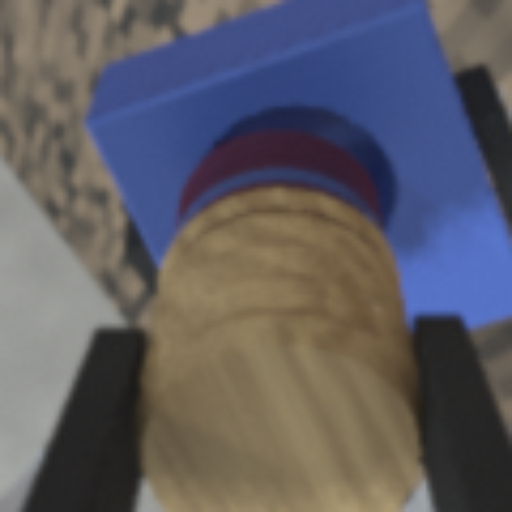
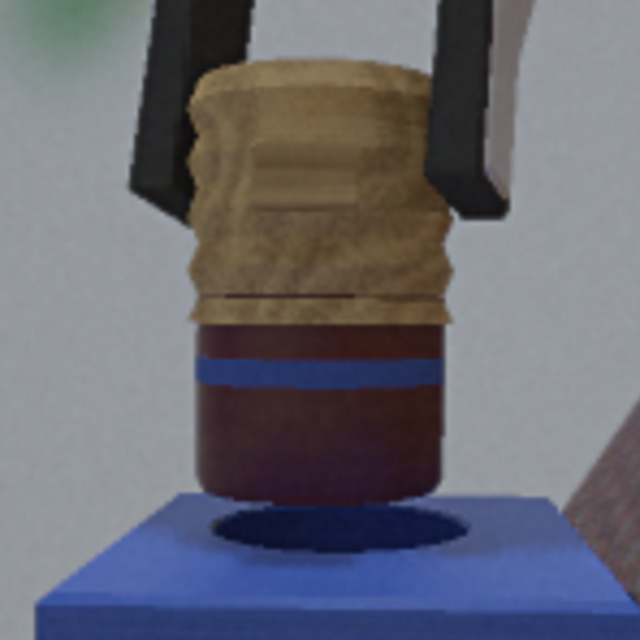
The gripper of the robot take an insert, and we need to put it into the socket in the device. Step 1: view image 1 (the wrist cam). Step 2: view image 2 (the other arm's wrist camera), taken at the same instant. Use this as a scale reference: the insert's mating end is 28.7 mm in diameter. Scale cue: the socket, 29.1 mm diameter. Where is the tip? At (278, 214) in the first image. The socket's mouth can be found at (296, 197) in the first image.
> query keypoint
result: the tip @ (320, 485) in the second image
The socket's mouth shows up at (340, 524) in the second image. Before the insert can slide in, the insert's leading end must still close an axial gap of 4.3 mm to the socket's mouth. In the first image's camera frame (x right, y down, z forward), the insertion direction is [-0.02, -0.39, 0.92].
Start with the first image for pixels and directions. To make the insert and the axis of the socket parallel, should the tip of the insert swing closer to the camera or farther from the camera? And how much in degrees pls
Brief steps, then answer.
Tip at (278, 214)
30 mm back along its center line: (280, 353)
If it were straight, that would be at (280, 352)
The difference has a component of 0.1 px farther from the camera
At about 6.95 px/mm, that's 0.1 / 6.95 = 0.0 mm
Its rear end leans asin(0.0 / 30) = 0° that way
So: 0°
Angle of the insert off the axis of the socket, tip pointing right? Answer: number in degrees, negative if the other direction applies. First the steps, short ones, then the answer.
Tip at (278, 214)
30 mm back along its center line: (280, 353)
If it were straight, that would be at (280, 352)
The difference has a component of 0.0 px right
At about 8.61 px/mm, that's 0.0 / 8.61 = 0.0 mm
Its rear end leans asin(0.0 / 30) = 0° that way
So: 0
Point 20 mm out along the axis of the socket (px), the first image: (299, 278)
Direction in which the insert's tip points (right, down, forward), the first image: [-0.02, -0.39, 0.92]
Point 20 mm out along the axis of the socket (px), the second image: (341, 350)
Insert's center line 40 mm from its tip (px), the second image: (322, 140)
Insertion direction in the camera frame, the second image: [-0.01, 1.00, -0.01]
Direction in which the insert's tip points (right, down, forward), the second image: [-0.01, 1.00, 0.00]
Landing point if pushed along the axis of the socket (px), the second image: (319, 522)
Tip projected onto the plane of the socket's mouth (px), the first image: (278, 198)
